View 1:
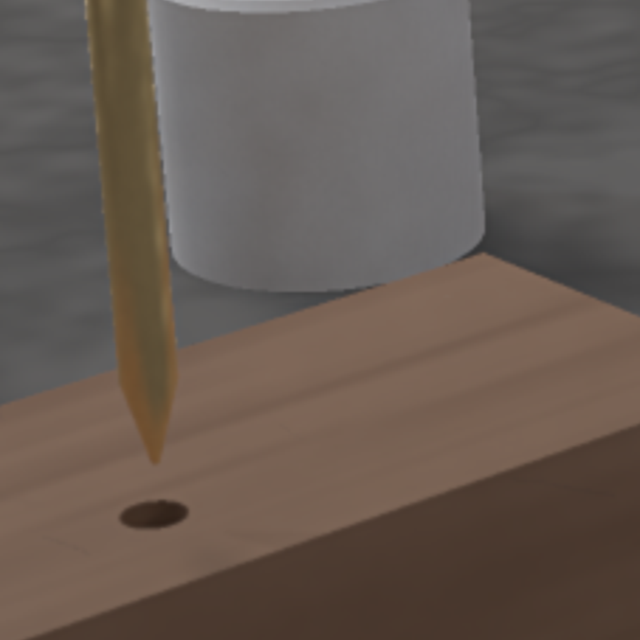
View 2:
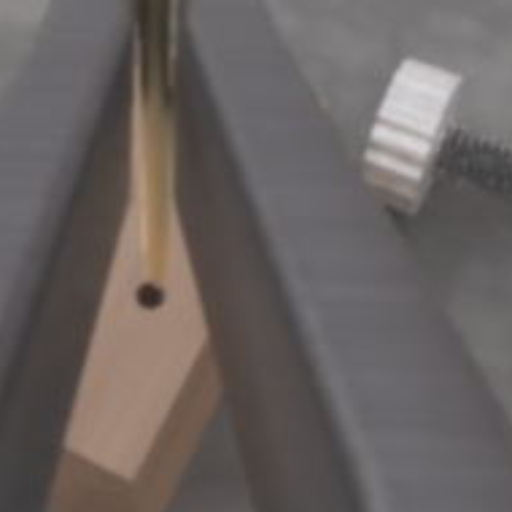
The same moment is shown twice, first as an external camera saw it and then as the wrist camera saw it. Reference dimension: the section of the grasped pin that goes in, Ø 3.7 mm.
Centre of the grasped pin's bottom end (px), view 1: (155, 462)
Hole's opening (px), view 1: (154, 514)
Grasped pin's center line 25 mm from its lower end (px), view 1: (122, 74)
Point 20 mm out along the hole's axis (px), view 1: (123, 208)
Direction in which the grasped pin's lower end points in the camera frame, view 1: [0.08, 0.96, 0.26]
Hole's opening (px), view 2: (150, 295)
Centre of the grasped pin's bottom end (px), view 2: (157, 286)
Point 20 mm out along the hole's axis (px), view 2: (145, 215)
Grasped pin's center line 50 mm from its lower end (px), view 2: (155, 56)
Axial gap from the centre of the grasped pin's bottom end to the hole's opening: 4 mm
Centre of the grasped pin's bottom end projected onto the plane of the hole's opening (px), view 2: (158, 301)
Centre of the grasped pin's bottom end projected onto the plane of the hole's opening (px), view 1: (161, 523)
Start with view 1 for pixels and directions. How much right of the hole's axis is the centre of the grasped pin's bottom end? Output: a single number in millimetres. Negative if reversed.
0
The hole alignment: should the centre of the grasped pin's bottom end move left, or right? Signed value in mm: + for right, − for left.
0
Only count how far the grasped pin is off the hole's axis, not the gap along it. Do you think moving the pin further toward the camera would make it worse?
Yes
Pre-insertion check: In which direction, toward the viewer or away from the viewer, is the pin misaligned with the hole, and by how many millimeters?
Toward the viewer, 1 mm
